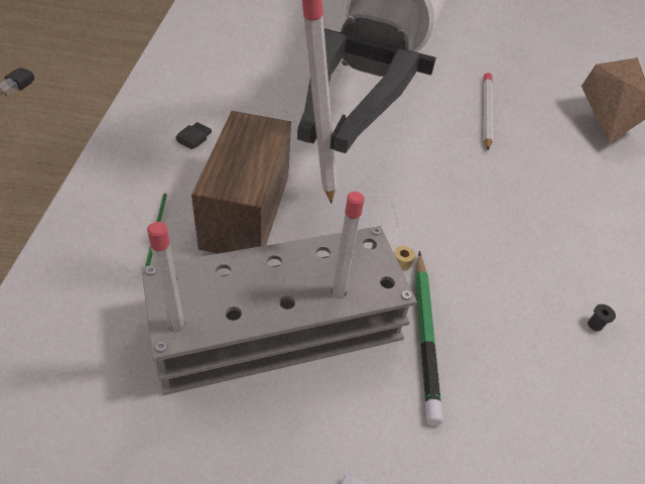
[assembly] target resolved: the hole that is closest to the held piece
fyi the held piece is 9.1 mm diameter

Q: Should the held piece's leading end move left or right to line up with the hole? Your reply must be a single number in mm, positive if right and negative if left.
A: -1
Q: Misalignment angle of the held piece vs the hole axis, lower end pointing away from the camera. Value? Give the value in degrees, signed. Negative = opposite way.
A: -3.2
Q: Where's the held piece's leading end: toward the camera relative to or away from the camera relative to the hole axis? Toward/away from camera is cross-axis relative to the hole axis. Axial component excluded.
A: away
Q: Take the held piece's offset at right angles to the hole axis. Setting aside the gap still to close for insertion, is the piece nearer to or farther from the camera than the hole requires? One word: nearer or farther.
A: farther
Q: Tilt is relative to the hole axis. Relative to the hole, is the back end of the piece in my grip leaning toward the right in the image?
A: No
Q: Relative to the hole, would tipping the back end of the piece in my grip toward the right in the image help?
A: Yes
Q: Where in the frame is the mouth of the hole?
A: (323, 252)
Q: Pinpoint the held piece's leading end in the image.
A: (331, 203)
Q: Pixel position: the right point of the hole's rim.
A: (330, 253)
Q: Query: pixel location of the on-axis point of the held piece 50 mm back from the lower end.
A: (324, 134)
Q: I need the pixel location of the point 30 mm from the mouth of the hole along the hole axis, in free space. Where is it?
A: (327, 222)
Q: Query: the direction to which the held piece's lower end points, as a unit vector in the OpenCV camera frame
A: [0.07, 0.70, 0.71]
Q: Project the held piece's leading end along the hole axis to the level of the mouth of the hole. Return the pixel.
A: (324, 249)
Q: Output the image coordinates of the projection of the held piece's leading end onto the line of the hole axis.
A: (329, 205)
